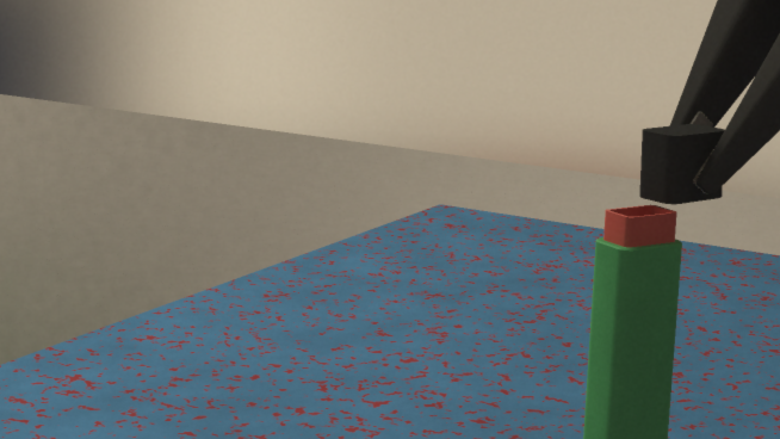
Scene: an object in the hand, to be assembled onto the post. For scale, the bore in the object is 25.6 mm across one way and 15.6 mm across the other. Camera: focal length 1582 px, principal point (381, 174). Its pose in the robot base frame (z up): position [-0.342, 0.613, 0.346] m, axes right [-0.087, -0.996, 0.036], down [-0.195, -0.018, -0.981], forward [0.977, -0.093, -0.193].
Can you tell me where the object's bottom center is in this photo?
(680, 196)

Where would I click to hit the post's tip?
(641, 211)

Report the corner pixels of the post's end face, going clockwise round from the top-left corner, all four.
(602, 209), (653, 204), (679, 212), (628, 217)

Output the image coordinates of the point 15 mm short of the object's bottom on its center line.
(682, 158)

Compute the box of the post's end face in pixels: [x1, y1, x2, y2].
[602, 204, 679, 217]

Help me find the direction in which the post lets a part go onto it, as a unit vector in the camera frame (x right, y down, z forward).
[-0.04, 0.98, 0.19]

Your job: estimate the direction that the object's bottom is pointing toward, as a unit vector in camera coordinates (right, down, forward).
[-0.01, 0.98, 0.18]

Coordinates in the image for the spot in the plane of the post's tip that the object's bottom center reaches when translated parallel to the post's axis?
(680, 204)

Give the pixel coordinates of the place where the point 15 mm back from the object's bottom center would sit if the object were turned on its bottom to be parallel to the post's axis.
(683, 158)

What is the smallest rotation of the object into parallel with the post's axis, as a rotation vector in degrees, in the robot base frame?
[1, -1, 0]

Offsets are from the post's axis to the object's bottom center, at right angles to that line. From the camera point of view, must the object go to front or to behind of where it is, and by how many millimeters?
To front, 18 mm

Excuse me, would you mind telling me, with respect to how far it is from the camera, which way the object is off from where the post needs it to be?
Too far from the camera

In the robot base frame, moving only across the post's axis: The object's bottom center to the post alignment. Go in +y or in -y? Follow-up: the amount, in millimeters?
19 mm +y

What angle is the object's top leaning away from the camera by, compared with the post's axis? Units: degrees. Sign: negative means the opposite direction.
+0.3

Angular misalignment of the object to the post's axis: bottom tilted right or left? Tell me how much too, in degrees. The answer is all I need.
1.6° right

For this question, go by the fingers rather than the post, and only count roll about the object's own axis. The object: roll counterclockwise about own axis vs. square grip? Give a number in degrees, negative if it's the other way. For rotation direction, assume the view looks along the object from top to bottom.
+7.7

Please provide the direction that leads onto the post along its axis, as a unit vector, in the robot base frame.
[0.00, 0.00, -1.00]
